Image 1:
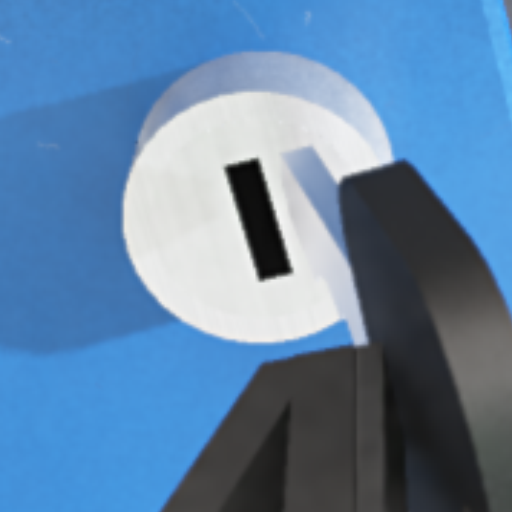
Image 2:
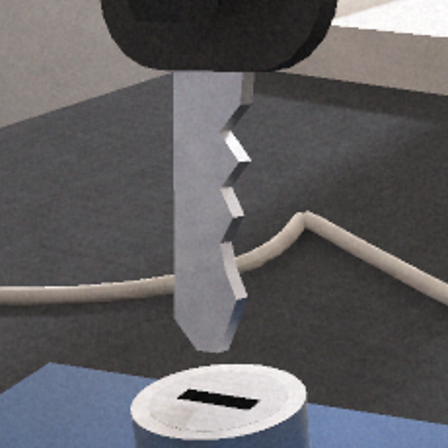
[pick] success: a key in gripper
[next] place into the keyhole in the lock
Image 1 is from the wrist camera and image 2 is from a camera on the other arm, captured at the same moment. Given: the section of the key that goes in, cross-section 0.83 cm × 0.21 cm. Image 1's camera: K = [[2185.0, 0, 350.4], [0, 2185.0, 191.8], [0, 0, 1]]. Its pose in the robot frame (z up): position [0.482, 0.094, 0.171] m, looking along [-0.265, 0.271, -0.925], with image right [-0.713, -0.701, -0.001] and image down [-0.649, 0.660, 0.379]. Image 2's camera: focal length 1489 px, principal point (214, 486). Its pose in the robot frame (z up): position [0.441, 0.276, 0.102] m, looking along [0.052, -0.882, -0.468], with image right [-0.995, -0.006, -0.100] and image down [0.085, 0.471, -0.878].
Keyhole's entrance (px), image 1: (258, 220)
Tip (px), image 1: (301, 195)
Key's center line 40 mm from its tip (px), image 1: (462, 457)
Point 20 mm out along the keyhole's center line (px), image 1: (244, 356)
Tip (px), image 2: (212, 350)
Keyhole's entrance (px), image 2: (218, 399)
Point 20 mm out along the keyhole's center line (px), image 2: (197, 209)
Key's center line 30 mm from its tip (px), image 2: (214, 46)
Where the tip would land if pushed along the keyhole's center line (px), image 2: (216, 382)
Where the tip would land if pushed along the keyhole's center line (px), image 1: (302, 173)
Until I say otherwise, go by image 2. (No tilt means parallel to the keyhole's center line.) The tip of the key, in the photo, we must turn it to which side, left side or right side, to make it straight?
right
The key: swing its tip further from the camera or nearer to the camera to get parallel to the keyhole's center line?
Further
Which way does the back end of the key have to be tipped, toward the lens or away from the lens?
Toward the lens
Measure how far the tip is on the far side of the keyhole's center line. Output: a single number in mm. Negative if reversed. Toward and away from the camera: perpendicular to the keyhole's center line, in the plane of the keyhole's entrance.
4.4
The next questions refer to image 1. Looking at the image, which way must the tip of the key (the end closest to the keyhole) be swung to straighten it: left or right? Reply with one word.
right
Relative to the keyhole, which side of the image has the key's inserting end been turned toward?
Left
